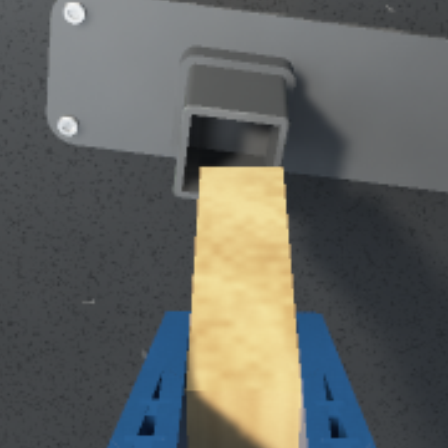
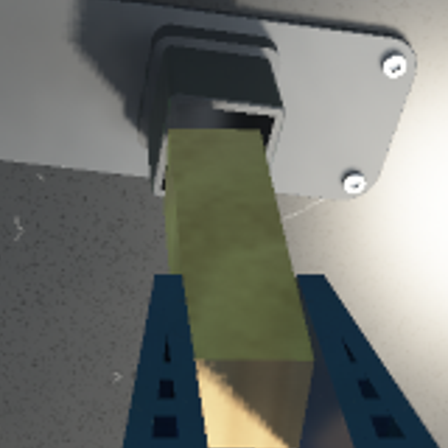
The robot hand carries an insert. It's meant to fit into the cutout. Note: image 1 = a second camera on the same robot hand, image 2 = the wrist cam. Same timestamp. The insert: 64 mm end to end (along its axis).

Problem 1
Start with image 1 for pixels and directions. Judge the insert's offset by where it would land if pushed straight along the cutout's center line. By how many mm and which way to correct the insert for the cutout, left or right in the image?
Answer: 3 mm left
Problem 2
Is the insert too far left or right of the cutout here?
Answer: right
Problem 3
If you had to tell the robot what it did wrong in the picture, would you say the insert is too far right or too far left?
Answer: I'd say it's too far right.
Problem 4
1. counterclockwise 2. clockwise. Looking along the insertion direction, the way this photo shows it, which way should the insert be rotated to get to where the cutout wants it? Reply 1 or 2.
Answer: 2
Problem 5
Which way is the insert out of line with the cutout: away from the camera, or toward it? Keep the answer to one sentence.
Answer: It is out of line away from the camera.
